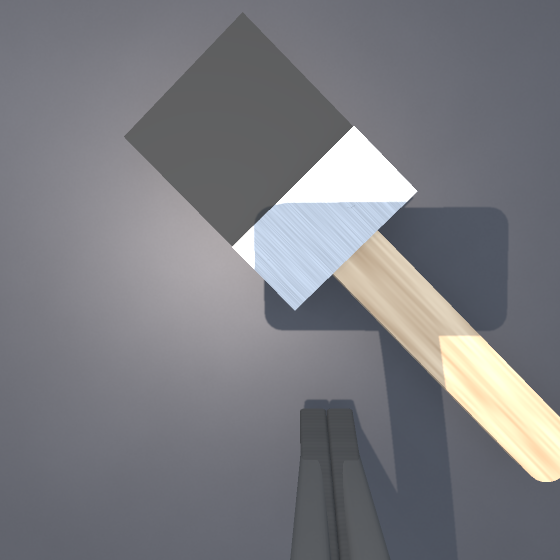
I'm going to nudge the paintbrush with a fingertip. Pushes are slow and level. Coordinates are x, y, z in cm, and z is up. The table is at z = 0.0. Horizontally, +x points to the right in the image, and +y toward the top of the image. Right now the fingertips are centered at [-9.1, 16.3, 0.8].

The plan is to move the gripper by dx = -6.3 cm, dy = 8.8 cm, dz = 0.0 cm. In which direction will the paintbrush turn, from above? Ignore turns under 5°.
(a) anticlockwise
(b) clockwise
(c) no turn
c

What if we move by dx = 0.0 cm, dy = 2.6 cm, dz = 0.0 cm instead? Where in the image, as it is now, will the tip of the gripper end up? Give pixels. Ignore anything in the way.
[326, 333]
